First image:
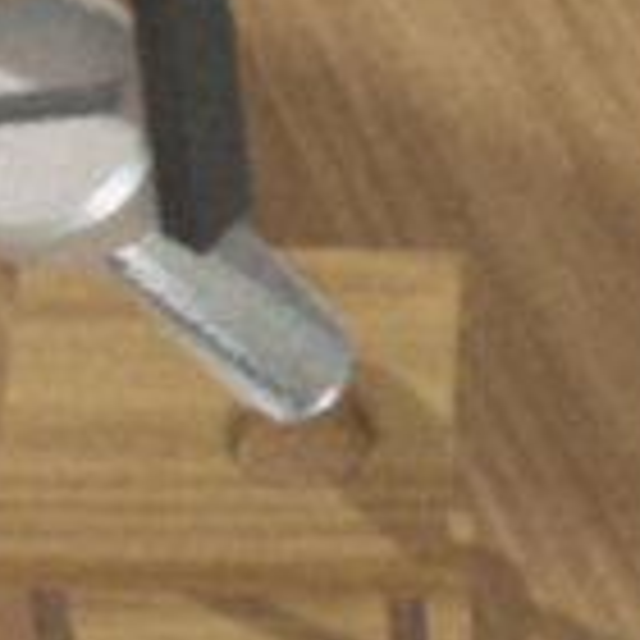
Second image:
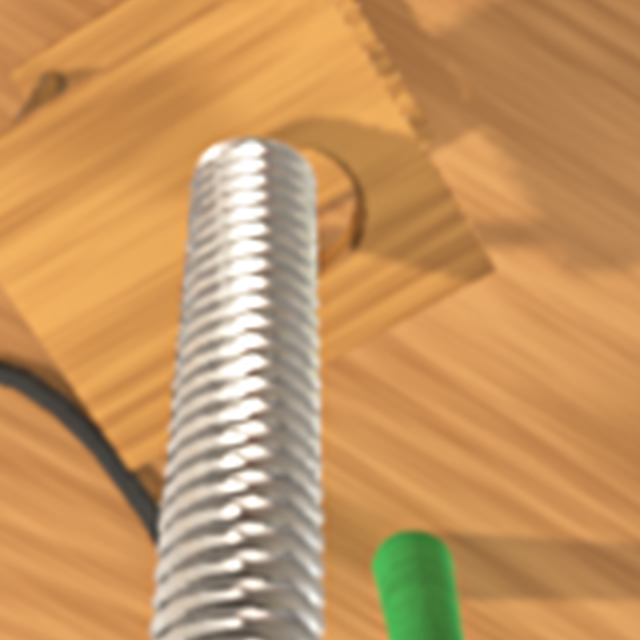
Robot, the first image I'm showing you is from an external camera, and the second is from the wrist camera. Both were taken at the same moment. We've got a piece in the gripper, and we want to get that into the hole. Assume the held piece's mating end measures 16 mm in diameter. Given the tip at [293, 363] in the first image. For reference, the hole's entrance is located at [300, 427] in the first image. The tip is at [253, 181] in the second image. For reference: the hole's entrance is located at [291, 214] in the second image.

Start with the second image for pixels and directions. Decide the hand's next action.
Swing the piece's back end 2 degrees right and 22 degrees to the near side, pivoting on its tip. Shift the piece 5 mm right and 6 mm to the far side. Then slide it straight in.
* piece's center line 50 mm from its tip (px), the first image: [168, 241]
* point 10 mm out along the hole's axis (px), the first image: [295, 381]
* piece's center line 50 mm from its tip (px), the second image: [241, 514]
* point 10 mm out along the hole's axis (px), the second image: [293, 241]
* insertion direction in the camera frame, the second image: [0.04, -0.25, 0.97]
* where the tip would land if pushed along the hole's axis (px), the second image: [253, 172]
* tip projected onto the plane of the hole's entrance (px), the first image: [294, 379]
